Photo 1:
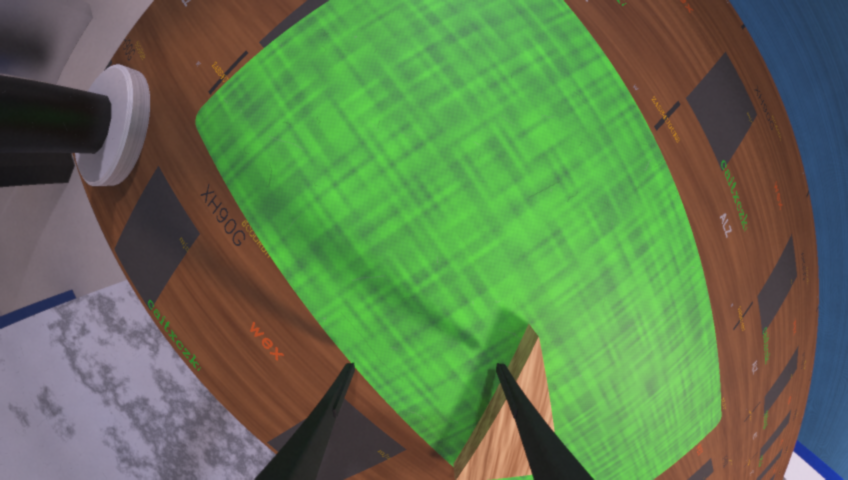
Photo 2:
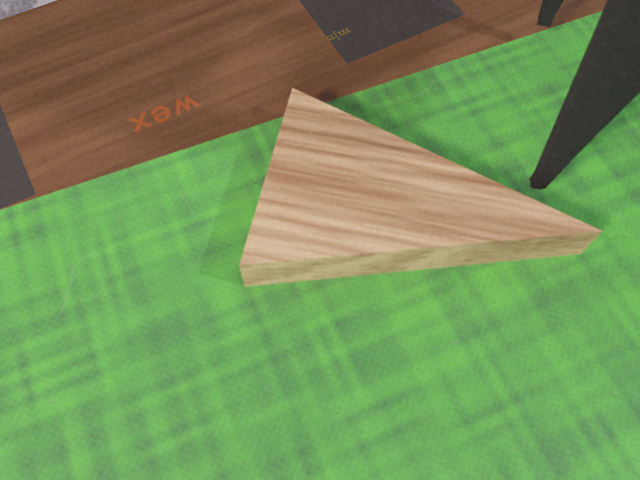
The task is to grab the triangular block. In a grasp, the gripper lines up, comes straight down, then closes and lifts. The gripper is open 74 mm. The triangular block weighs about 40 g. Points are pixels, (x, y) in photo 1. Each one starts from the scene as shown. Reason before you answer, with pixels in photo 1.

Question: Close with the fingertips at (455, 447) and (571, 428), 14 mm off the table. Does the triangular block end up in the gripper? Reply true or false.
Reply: Way in: clear.
The fingers overlap it by 3 mm from their tips.
Width at the pads: 50 mm
Once gripped, the pads press on it about 20° from head-on.
Weight: about 40 g
Center of mass: (515, 432), 1 mm horizontally from the middle of where it's gripped
The pads can hold that.
Answer: true

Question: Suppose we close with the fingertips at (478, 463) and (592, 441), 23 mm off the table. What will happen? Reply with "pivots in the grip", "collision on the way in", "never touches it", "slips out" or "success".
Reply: Way in: clear.
Between the pads: nothing. They close 6 mm short of it.
Answer: never touches it

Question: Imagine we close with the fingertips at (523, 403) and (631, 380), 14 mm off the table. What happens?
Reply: Way in: a finger hits the triangular block at (522, 403).
Answer: A finger hits the triangular block on the way in.

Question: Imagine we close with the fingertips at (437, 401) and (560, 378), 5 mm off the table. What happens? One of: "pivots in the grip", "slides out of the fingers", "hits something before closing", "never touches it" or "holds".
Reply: Way in: clear.
The fingers overlap it by 12 mm from their tips.
Width at the pads: 25 mm
Once gripped, the pads press on it about 20° from head-on.
Weight: about 40 g
Center of mass: (515, 432), 34 mm horizontally from the middle of where it's gripped
The pads can hold that.
Answer: holds

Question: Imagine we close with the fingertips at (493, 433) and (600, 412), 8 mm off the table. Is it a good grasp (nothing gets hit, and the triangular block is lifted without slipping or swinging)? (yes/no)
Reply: Way in: a finger hits the triangular block at (493, 441).
Answer: no
